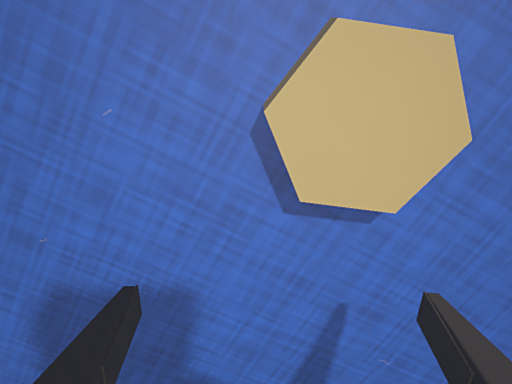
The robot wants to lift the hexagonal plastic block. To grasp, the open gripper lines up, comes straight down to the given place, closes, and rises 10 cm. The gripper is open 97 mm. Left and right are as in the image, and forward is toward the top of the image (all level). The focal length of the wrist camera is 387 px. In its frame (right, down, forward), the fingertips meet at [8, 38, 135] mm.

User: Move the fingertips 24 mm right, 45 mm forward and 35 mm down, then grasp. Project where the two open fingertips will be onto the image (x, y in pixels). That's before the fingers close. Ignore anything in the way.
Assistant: [214, 143] and [469, 149]

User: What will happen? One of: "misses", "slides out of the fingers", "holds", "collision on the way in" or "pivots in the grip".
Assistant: holds

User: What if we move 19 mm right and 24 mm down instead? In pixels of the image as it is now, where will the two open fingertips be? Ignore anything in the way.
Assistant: [203, 260] and [443, 265]

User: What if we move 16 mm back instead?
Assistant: [145, 335] and [411, 340]

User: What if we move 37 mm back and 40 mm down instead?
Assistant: [173, 304] and [374, 308]
